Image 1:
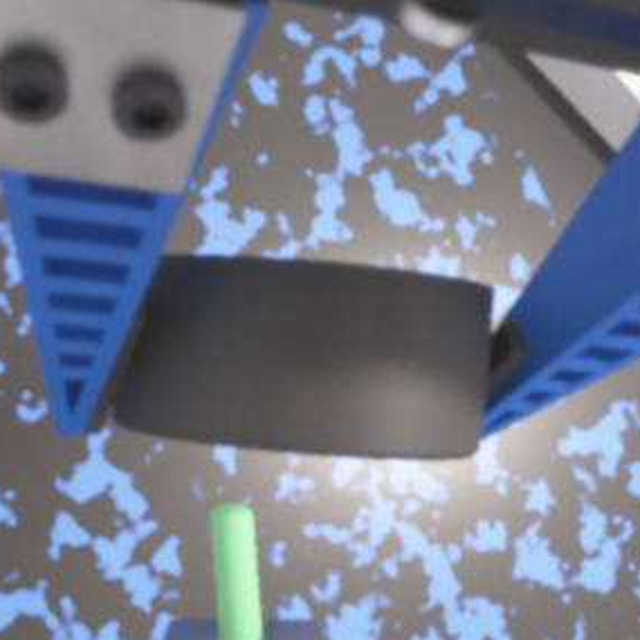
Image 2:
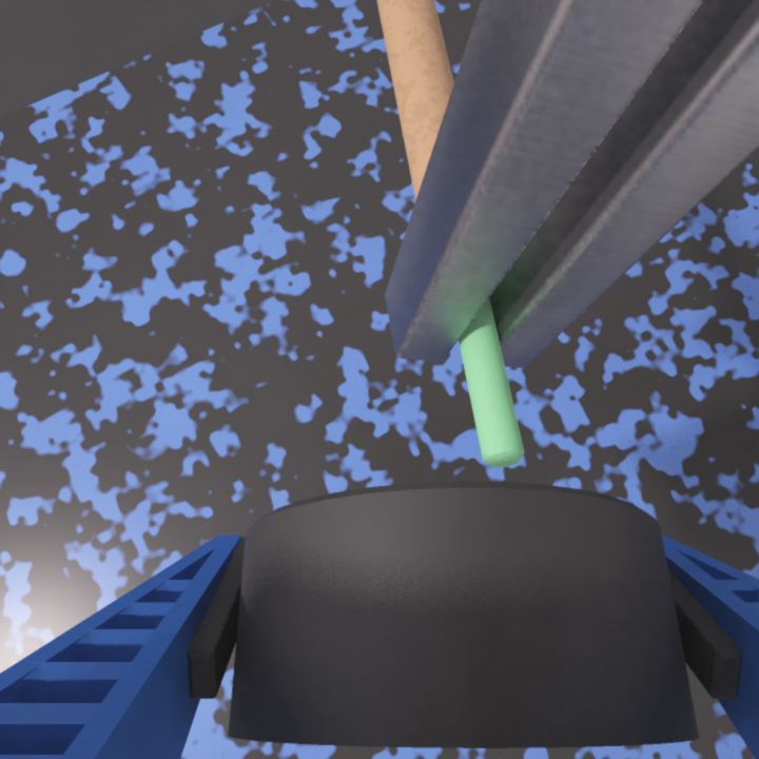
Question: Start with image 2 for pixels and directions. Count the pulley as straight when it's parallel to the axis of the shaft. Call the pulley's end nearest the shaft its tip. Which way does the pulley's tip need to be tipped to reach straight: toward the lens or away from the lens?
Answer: Toward the lens, by 6°.
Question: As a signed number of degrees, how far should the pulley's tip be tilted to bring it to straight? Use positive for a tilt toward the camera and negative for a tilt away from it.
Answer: +6°
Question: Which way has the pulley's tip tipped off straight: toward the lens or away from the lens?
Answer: Away from the lens, by 6°.
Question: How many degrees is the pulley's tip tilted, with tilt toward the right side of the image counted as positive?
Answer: 7°
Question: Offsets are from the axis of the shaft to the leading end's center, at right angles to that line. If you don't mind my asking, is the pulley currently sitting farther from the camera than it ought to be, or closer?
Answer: closer
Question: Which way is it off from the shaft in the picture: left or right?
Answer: Left
